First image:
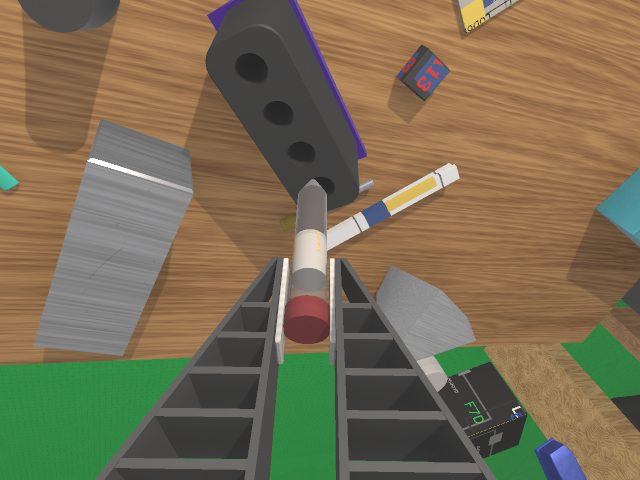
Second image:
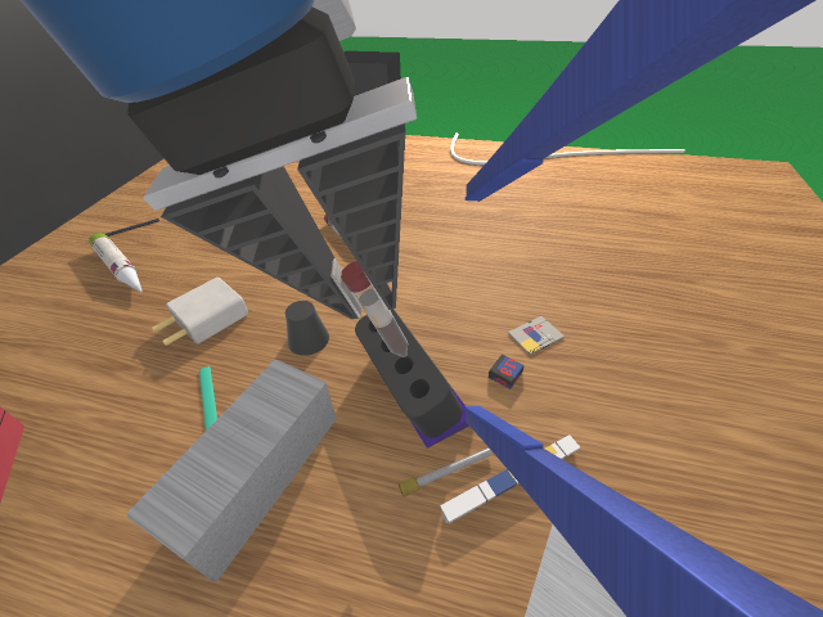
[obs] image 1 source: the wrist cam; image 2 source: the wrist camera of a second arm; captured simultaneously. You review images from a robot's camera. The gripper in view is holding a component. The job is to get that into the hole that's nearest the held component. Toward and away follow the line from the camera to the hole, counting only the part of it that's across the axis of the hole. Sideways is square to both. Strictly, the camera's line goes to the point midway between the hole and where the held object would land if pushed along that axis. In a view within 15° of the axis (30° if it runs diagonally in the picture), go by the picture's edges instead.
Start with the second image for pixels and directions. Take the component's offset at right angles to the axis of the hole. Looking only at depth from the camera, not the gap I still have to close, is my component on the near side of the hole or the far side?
It's on the near side.
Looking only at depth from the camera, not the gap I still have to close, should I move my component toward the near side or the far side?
Toward the far side.
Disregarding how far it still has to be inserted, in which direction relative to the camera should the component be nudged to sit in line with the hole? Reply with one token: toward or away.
away
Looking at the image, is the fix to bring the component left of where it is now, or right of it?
The fix is to bring it left.
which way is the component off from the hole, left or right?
right
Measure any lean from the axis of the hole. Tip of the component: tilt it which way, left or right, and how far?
2° to the right
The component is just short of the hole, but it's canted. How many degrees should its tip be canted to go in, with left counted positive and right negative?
-2°
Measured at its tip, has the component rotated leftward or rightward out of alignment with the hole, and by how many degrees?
Leftward, 2°
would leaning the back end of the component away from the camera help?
no
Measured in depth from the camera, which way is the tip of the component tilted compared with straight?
Toward the camera
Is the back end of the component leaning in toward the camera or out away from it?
away
